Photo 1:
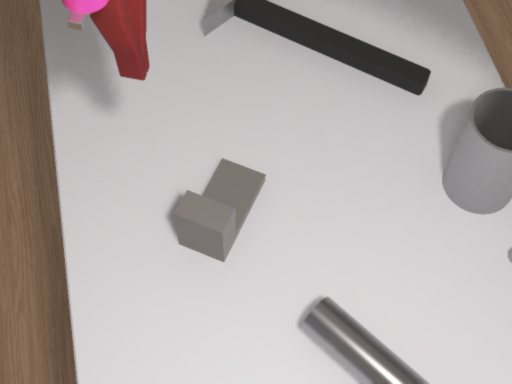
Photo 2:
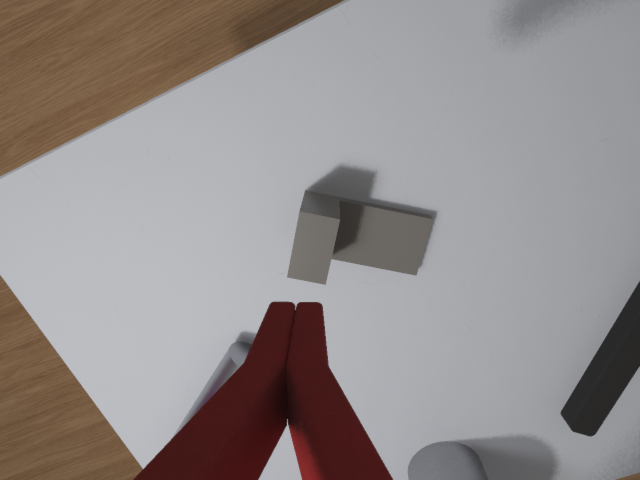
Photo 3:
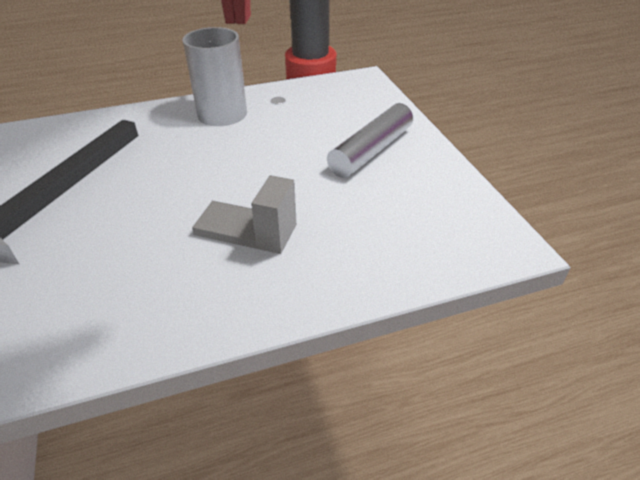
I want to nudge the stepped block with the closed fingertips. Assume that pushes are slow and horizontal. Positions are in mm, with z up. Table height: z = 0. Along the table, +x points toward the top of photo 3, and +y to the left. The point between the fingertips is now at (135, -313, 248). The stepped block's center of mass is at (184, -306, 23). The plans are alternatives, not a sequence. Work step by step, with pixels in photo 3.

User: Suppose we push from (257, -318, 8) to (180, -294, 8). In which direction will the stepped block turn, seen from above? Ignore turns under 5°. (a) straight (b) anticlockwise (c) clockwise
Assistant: Center of mass: (261, 217)
Path: (278, 188) to (251, 230)
Looking along the push, its line passes 10 mm right of the center of mass.
Pushing on the right turns it counterclockwise.
Answer: b

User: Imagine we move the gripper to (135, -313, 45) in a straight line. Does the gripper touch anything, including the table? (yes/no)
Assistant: Path of the gripper's tip: (238, 19) to (262, 233)
Height above the table: 248 mm to 45 mm
Nothing is in the way.
Answer: no

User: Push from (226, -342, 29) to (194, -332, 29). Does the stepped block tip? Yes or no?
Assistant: Center of mass: (261, 217)
Path: (295, 189) to (285, 207)
The push is 29 mm up, and the edge of the base is 28 mm past the center of mass.
Tipping takes table friction over about 1.0, and most tables have less.
Answer: No

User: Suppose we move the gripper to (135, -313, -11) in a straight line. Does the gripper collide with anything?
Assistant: Path of the gripper's tip: (238, 19) to (267, 272)
Height above the table: 248 mm to -11 mm
After 249 mm, a finger hits the table at (264, 270).
Answer: Yes

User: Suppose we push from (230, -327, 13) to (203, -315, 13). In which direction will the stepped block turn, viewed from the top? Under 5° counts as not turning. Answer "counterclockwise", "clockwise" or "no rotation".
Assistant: Center of mass: (261, 217)
Path: (284, 198) to (271, 213)
The line of the push goes through the center of mass.
That leaves almost no lever to turn it.
Answer: no rotation
